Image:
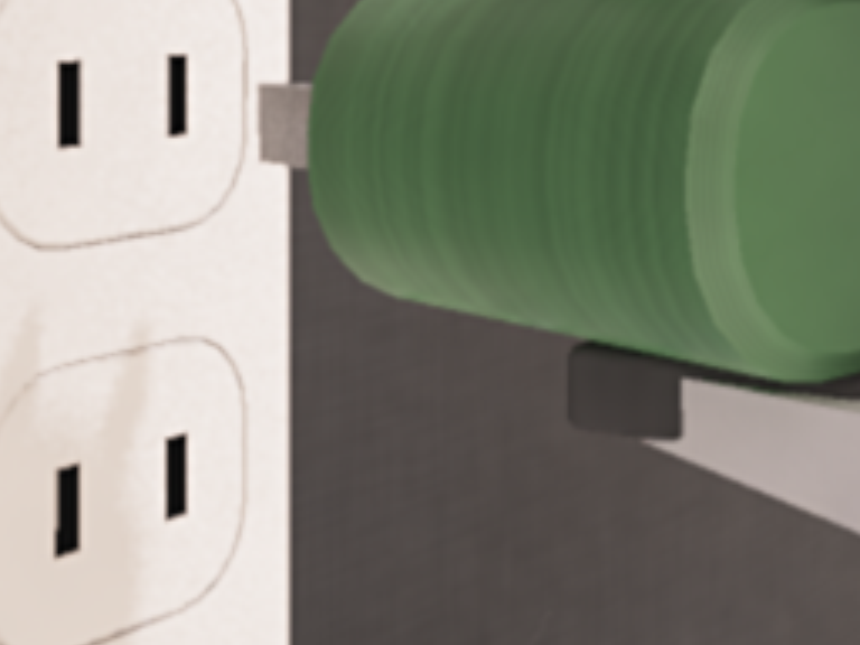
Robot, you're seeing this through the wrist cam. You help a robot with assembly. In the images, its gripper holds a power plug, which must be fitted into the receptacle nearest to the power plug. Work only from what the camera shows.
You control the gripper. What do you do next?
Swing the power plug's back end 15° away from the camera, pivoting on its tip. Shift the power plug 1 mm up in the image and 1 mm toward the camera. Then push it straight in.

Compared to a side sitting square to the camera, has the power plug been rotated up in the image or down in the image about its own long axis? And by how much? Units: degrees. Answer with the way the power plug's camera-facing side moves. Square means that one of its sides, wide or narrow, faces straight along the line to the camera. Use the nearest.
down, 9°
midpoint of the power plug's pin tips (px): (329, 116)
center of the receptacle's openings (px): (125, 99)
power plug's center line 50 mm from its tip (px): (780, 161)
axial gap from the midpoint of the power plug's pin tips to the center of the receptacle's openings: 24 mm
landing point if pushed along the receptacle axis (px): (129, 105)
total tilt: 15°
